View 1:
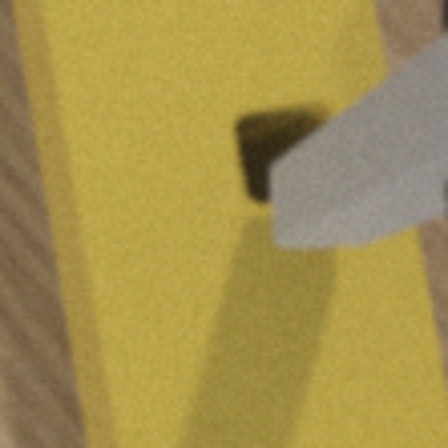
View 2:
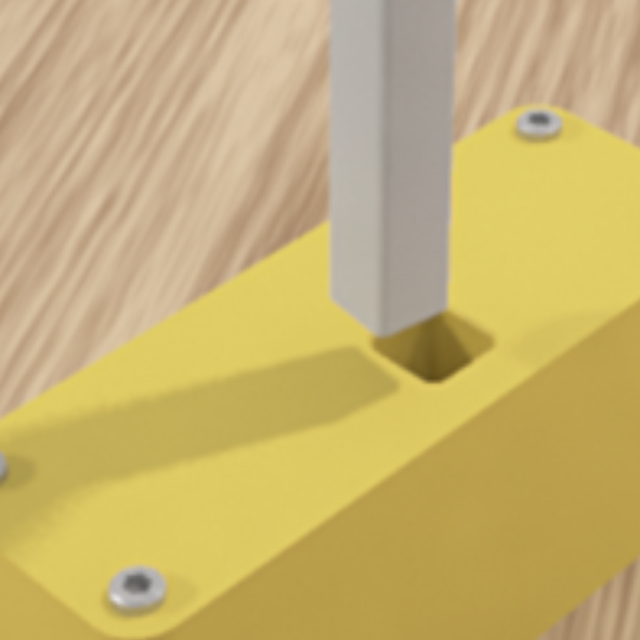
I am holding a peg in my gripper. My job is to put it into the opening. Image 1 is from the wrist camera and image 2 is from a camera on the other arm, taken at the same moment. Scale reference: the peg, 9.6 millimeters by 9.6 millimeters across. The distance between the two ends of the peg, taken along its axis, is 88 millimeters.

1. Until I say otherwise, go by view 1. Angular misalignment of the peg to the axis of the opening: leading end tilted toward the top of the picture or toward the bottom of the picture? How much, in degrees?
3 degrees down
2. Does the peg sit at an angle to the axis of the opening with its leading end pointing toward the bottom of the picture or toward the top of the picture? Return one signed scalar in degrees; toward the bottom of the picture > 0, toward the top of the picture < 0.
3
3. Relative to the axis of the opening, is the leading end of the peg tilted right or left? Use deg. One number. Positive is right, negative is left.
1
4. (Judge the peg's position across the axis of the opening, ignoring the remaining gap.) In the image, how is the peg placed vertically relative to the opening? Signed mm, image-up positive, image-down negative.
-6.5 mm
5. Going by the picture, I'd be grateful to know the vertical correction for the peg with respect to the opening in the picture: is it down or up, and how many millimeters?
Up, 6.5 mm
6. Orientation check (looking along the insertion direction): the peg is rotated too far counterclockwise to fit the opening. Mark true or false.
False
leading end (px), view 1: [319, 203]
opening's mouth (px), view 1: [289, 153]
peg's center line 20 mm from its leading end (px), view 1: [365, 178]
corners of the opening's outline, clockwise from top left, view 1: [232, 115], [330, 100], [347, 191], [248, 205]
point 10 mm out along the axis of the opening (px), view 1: [310, 143]
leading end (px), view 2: [389, 300]
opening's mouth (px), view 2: [433, 340]
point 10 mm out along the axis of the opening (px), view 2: [432, 267]
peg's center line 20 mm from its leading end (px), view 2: [391, 139]
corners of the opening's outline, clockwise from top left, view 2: [364, 341], [431, 297], [501, 339], [434, 385]
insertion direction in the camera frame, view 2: [0.01, 0.82, 0.58]
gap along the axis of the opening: 9.3 mm
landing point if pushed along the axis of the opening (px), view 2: [390, 368]
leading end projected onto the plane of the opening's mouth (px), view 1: [299, 209]
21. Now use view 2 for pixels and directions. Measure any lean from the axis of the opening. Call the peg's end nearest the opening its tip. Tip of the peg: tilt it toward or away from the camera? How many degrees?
Away, 3°
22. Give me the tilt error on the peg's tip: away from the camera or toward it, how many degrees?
Toward the camera, 3°
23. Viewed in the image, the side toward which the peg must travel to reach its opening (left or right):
Right
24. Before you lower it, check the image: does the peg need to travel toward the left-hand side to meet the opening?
No
